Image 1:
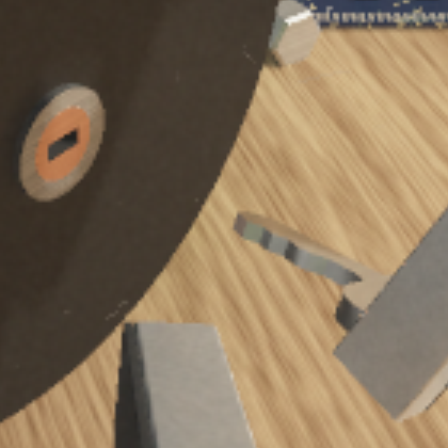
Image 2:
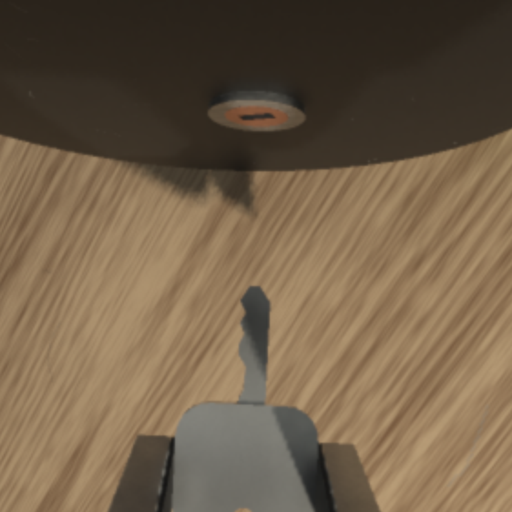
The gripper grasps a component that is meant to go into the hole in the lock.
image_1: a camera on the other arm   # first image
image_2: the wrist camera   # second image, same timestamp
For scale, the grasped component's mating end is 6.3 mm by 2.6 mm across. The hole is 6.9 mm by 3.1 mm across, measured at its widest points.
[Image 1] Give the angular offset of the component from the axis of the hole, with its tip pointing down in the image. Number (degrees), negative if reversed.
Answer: 0
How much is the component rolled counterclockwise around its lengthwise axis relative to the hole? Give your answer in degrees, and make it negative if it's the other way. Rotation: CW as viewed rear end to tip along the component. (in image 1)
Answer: -24
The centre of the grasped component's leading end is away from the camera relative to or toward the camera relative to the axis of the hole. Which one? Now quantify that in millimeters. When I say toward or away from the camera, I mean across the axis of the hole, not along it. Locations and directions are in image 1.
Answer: Away, 0.4 mm
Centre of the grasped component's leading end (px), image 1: [238, 219]
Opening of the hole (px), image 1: [63, 144]
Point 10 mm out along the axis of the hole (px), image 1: [111, 169]
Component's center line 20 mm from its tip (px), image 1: [355, 279]
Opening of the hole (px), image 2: [256, 116]
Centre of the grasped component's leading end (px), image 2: [254, 286]
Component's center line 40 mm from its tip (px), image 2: [244, 490]
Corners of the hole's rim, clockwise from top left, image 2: [237, 115], [270, 112], [276, 117], [243, 120]
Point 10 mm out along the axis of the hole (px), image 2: [254, 168]
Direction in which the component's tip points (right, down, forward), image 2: [0.05, -1.00, -0.05]
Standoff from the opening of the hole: 32.8 mm
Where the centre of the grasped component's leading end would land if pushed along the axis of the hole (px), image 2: [262, 114]
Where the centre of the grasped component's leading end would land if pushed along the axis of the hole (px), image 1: [70, 133]
